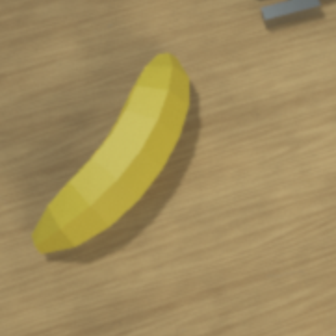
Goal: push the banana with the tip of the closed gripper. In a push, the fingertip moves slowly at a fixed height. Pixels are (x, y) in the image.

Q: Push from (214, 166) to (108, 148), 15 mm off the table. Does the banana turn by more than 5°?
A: No

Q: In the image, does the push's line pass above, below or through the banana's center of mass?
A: Through it

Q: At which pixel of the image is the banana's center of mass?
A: (126, 151)

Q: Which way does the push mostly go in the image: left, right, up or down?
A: left
